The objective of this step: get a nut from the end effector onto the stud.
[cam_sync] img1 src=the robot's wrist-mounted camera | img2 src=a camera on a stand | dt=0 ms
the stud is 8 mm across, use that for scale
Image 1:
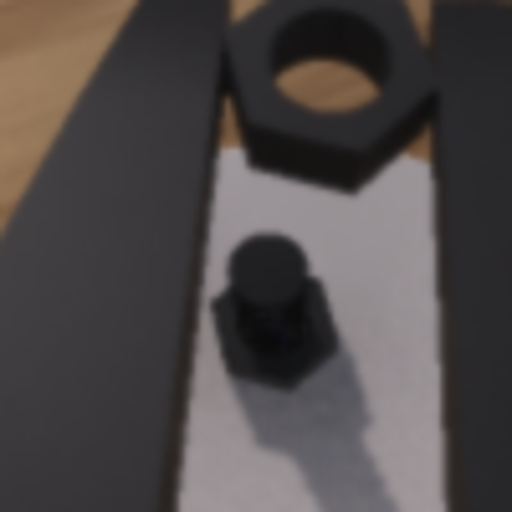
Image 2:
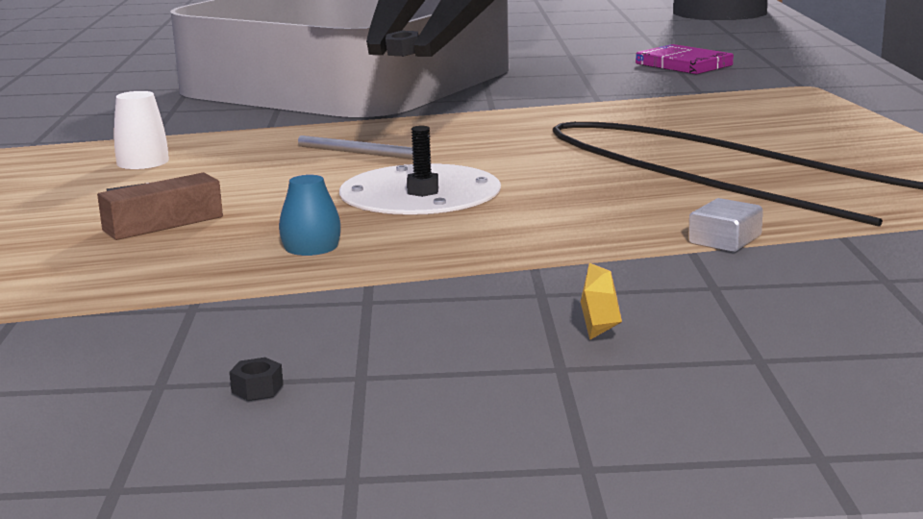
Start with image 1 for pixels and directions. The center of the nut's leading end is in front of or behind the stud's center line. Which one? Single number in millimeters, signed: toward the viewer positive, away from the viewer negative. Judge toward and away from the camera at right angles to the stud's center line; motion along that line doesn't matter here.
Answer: -2.2
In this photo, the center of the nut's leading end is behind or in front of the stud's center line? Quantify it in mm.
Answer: Behind, 2.2 mm
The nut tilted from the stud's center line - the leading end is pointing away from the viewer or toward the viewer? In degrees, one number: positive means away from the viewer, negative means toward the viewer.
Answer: -5
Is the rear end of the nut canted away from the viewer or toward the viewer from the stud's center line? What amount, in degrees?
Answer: Away, 5°
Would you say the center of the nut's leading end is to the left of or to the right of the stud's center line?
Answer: Right
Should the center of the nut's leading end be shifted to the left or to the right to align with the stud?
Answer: Left
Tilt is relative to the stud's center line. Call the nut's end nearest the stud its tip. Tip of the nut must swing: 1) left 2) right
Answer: 2
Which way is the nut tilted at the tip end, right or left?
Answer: Left
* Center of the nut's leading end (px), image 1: [324, 109]
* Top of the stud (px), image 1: [267, 268]
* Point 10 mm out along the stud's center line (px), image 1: [264, 235]
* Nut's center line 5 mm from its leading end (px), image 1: [328, 72]
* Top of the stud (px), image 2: [420, 127]
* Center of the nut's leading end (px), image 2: [403, 51]
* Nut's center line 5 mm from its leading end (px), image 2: [402, 39]
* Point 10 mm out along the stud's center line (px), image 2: [419, 103]
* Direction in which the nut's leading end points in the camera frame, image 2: [0.10, 0.90, 0.42]
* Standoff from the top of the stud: 31.7 mm
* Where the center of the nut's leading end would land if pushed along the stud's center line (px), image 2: [407, 128]
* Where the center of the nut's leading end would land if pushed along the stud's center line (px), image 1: [319, 246]
